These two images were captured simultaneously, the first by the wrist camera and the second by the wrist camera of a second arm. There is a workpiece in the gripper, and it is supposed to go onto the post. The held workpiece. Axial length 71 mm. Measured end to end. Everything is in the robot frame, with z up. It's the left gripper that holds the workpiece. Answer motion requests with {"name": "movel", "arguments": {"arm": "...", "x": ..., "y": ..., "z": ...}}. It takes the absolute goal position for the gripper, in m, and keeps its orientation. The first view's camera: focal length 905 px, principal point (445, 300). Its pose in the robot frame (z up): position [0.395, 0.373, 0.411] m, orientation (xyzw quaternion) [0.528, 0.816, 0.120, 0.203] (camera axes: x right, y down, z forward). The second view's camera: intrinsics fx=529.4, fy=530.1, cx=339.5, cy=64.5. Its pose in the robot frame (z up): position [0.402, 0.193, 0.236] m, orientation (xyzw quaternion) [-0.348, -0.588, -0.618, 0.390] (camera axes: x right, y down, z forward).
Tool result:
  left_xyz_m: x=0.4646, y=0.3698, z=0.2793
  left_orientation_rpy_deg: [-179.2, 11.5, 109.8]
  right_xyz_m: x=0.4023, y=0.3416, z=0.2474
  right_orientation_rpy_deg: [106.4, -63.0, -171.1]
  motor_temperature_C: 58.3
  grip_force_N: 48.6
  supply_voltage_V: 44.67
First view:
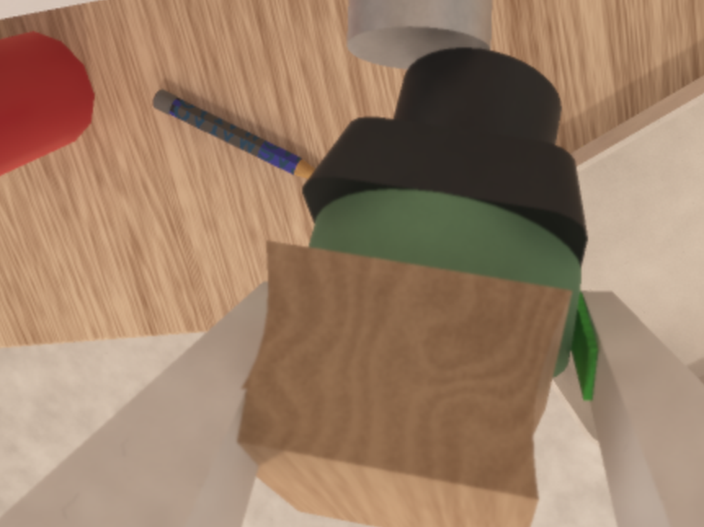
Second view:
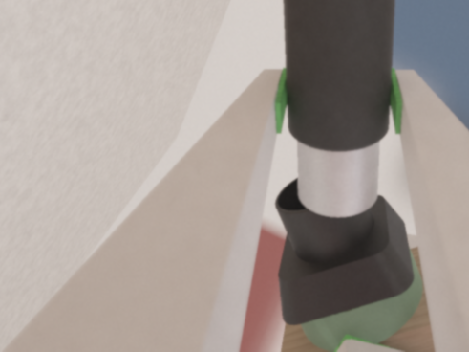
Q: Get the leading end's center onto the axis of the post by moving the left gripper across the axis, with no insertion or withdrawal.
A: {"name": "movel", "arguments": {"arm": "left", "x": 0.4651, "y": 0.3599, "z": 0.2871}}
